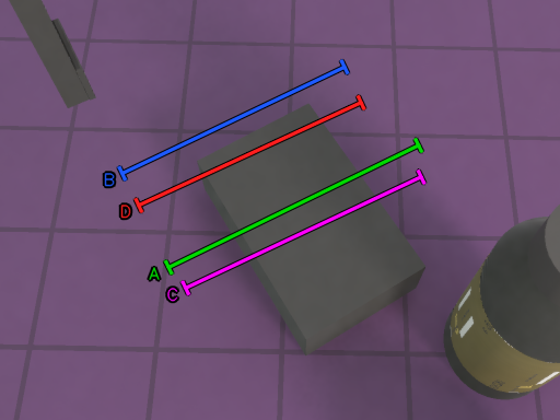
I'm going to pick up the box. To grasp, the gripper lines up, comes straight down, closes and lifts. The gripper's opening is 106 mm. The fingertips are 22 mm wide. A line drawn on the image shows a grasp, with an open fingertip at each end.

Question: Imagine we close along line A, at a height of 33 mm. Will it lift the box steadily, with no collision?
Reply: No
